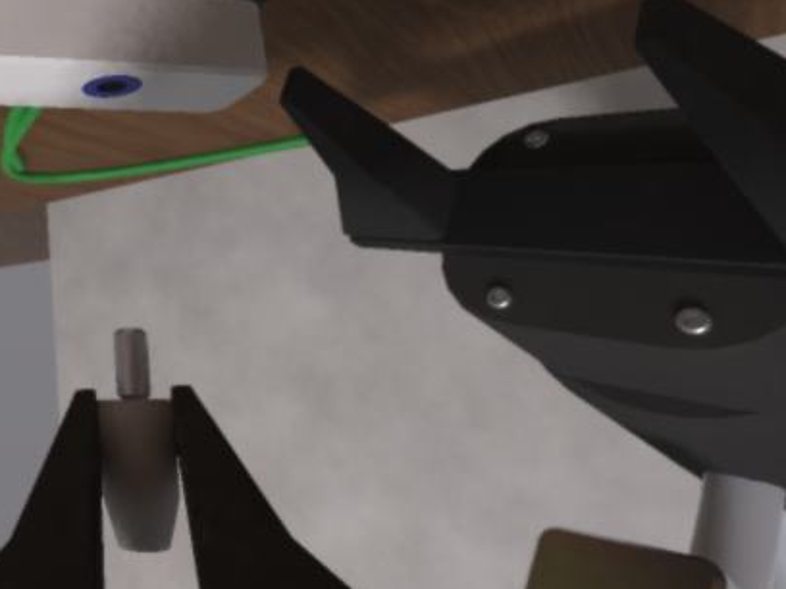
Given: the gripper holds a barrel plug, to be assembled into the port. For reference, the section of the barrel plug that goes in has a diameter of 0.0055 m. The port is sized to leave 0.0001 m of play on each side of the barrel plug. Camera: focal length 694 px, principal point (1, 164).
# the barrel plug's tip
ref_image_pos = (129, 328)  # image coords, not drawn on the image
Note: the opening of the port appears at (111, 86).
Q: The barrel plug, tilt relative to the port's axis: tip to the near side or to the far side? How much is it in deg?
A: 3° to the far side
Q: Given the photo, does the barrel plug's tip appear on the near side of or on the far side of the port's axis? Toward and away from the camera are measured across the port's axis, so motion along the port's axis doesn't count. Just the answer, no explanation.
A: Near side
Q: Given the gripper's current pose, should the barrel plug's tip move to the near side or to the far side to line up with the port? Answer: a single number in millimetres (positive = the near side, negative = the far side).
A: -5.8
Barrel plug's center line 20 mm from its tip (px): (138, 460)
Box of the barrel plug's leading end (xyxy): [117, 328, 141, 329]
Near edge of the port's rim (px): (111, 81)
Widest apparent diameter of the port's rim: 31 px
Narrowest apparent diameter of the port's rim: 11 px
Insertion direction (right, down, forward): [-0.04, -0.96, 0.26]
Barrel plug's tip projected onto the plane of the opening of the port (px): (107, 75)
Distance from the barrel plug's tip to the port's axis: 5.9 mm
